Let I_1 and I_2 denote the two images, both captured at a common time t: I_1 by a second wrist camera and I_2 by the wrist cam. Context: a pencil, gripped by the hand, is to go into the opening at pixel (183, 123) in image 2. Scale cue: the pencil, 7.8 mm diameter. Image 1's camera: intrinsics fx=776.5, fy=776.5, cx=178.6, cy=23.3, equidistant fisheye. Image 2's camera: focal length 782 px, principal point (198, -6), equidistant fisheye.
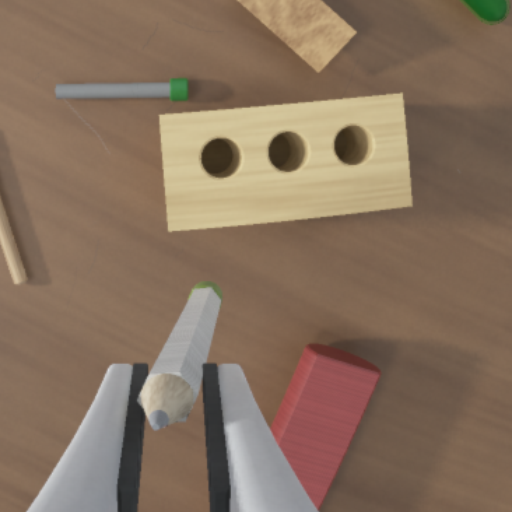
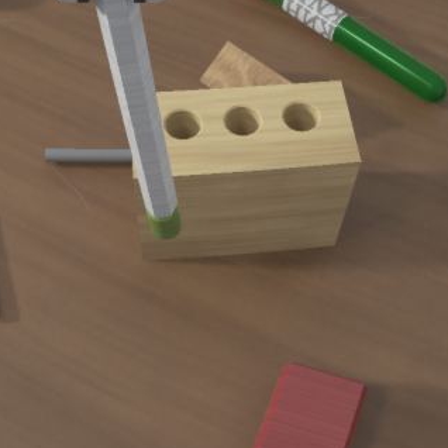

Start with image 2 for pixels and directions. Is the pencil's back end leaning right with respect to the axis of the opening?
no
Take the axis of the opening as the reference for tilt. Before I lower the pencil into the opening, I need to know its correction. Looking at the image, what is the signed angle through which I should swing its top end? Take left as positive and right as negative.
-5°
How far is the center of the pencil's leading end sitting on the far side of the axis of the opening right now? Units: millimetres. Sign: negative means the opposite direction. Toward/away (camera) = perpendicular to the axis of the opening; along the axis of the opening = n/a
-33.8
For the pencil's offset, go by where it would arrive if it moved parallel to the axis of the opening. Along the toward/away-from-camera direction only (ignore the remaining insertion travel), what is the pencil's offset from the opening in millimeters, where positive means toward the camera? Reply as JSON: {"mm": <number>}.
{"mm": 33.8}
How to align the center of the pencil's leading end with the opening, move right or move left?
right
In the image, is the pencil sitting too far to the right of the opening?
No
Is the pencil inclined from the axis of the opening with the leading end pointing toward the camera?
yes
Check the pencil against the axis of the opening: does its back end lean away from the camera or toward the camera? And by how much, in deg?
3° away
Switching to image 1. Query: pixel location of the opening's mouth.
(221, 157)
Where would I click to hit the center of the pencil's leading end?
(207, 295)
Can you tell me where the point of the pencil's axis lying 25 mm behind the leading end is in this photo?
(200, 312)
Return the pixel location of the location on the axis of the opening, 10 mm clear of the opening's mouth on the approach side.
(224, 158)
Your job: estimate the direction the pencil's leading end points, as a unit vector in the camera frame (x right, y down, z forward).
[0.09, 0.20, 0.97]
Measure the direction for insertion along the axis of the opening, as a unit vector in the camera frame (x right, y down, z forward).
[-0.01, 0.15, 0.99]
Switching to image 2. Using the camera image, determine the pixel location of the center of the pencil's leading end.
(167, 228)
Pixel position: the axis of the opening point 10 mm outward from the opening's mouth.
(182, 101)
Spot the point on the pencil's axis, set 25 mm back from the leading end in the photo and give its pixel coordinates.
(153, 170)
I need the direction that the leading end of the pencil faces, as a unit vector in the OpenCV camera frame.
[0.09, 0.75, 0.66]
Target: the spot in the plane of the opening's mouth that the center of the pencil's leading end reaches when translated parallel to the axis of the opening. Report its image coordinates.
(167, 231)
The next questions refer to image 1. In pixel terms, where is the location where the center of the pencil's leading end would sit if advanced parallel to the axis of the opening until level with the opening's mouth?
(206, 294)
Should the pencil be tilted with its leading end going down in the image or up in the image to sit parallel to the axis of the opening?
up
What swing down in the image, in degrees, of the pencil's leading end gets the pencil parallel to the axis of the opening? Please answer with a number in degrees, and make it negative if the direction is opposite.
-3
